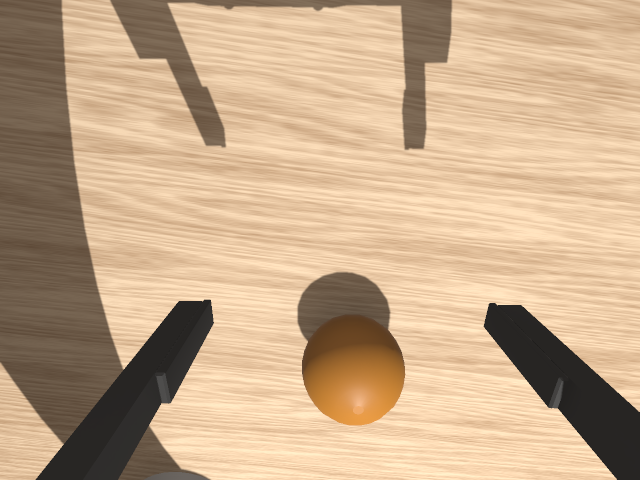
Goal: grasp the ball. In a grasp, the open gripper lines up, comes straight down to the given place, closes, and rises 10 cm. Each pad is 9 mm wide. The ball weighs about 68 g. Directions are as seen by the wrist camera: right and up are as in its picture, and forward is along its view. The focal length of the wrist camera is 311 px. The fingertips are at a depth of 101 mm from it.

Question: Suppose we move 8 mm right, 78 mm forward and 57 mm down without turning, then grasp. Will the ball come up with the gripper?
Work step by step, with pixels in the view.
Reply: Open fingertips: (272, 378) and (426, 380)
Their height above the table: 37 mm
Way in: clear.
The fingers overlap it by 23 mm from their tips.
Width at the pads: 57 mm
Once gripped, the pads press on it about 10° from head-on.
Weight: about 68 g
Center of mass: (352, 366), 3 mm horizontally from the middle of where it's gripped
The pads can hold that.
Answer: Yes.

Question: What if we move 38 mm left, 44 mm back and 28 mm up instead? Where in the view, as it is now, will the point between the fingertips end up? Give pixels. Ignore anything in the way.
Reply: (169, 219)

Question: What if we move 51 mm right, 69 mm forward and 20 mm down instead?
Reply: (430, 319)
